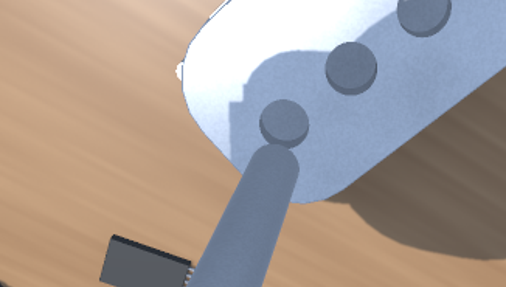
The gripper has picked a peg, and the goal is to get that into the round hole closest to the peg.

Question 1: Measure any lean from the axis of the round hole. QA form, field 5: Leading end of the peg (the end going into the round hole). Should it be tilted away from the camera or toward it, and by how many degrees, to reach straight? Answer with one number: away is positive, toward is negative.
2°

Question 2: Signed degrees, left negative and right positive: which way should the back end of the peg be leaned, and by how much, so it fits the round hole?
+4°

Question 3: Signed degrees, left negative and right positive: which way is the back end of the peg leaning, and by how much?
-4°

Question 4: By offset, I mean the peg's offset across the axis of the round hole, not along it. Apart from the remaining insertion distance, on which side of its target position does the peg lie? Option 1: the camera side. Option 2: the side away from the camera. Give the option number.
1

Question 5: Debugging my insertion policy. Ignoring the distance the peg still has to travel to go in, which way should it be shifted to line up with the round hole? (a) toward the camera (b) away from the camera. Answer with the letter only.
b
